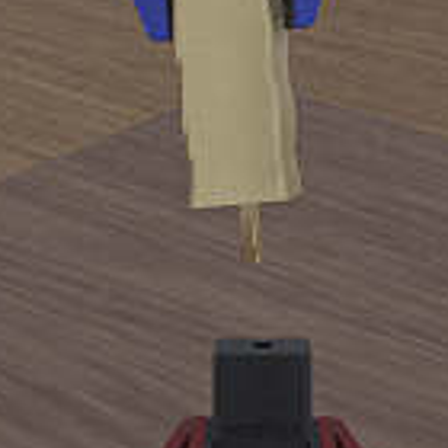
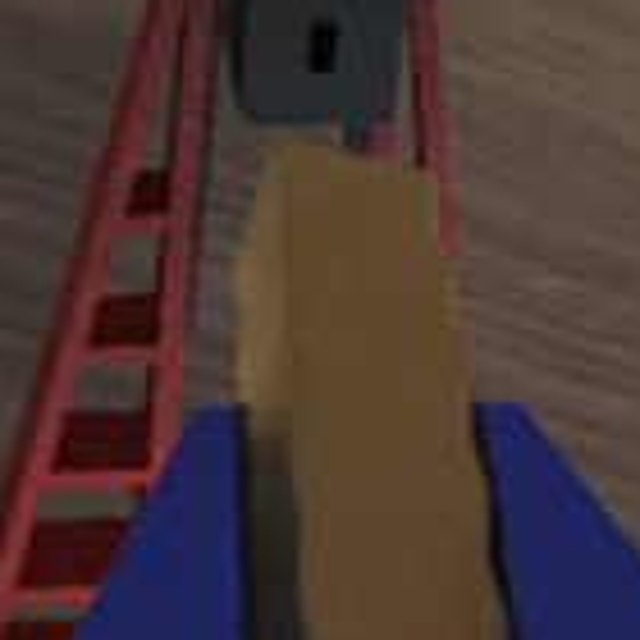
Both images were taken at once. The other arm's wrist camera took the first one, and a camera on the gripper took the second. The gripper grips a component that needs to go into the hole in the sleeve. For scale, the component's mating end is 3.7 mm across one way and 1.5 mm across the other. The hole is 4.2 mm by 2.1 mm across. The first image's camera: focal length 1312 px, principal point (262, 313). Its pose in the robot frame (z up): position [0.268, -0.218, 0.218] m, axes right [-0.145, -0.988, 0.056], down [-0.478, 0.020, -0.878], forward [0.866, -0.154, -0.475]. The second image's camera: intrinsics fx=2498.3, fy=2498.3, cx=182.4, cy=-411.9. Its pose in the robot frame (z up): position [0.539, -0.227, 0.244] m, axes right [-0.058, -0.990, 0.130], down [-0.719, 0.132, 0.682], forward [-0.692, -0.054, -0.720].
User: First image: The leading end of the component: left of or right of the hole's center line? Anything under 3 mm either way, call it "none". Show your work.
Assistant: Tip at (254, 261), hole at (262, 345)
Gap along the axis ≈ 9.9 mm
Pushed straight in, it lands at (254, 348)
Its miss has a component of 8.2 px left
Scale that way ≈ 8.81 px/mm
Offset = 8.2 / 8.81 = 0.9 mm
So: none

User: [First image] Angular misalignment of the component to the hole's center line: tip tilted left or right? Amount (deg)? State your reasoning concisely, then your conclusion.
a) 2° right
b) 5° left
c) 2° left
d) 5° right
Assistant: Tip at (254, 261)
20 mm back along its center line: (236, 80)
If it were straight, that would be at (254, 79)
The difference has a component of 17.6 px left
At about 9.13 px/mm, that's 17.6 / 9.13 = 1.9 mm
Its rear end leans asin(1.9 / 20) = 5° that way, so its tip points right
So: d

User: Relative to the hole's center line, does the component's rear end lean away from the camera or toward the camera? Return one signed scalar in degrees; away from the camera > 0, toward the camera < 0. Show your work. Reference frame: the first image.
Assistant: If it were straight, the component would be seen about 85° from end-on
It's seen about 84° from end-on
Its rear end leans 85 - 84 = 1° toward the camera, so its tip points away from the camera
So: -1

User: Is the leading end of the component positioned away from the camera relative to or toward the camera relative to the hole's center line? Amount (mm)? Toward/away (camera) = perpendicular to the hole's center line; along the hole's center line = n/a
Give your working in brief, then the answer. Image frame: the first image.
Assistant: The first image: tip at (254, 261), hole at (262, 345)
The second image: tip at (329, 162), hole at (323, 46)
Let g be the gap along the axis, d the offset away from the first image's camera, and s the offset to the right in the first image
s ≈ -0.9 mm
In the first image it looks 9.3 mm out along the axis: 0.99 g + 0.15 d = 9.3
In the second image it looks 7.3 mm out along the axis: 0.55 g - 0.79 d + 0.25 s = 7.3
Solving: g = 9.8 mm, d = -2.7 mm
So: toward, 2.7 mm

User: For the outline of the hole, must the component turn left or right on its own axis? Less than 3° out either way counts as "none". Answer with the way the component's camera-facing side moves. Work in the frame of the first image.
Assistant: right
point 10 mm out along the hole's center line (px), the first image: (262, 258)
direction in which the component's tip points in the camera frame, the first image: [0.10, 0.98, 0.15]
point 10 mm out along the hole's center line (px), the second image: (346, 129)
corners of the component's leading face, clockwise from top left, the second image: (325, 137), (348, 142), (333, 187), (310, 182)
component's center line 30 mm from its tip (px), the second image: (360, 494)
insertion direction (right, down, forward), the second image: [-0.10, -0.37, 0.92]
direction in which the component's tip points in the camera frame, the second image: [0.00, -0.39, 0.92]
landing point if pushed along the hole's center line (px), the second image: (307, 79)
